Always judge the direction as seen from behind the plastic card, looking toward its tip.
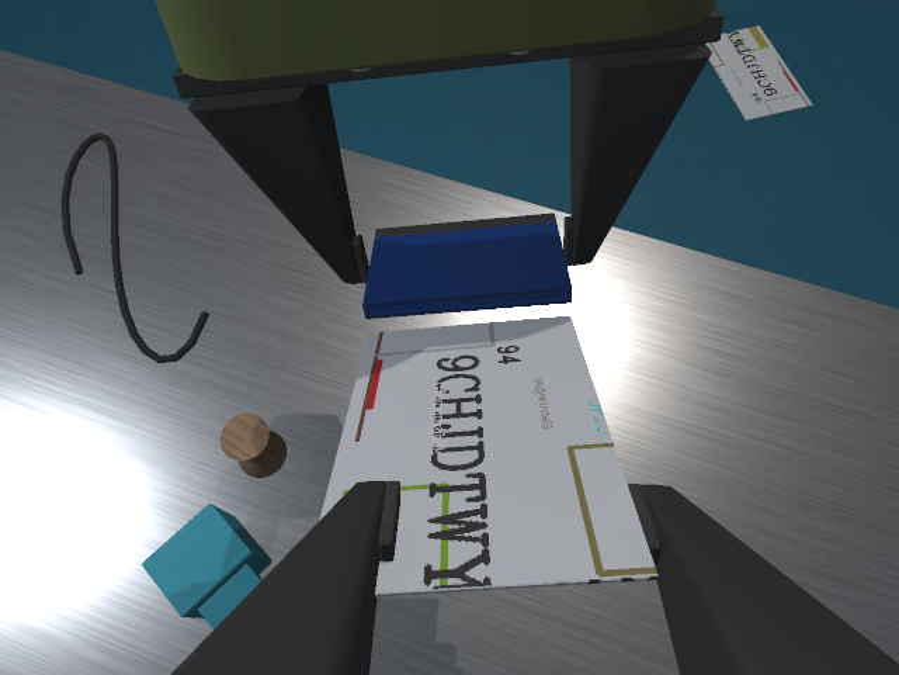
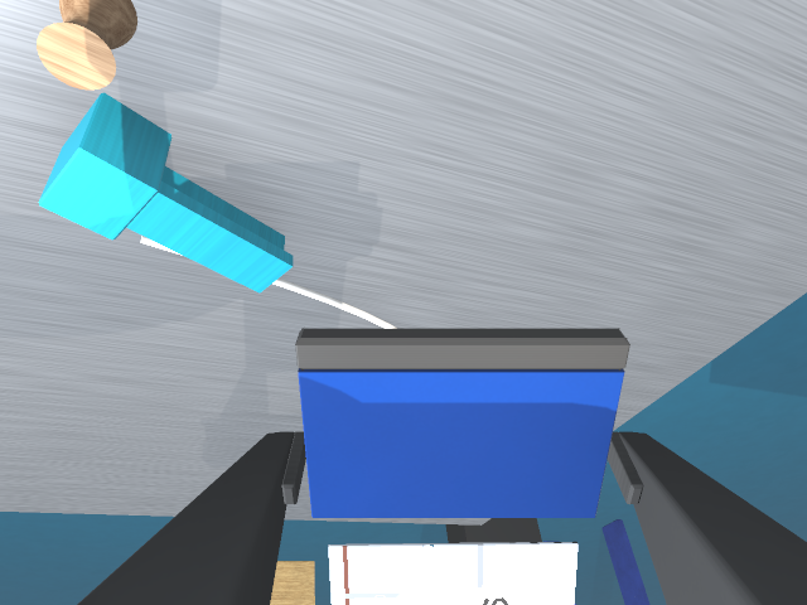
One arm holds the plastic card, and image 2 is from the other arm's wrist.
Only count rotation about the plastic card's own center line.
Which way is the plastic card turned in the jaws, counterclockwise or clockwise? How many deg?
Counterclockwise, 6°
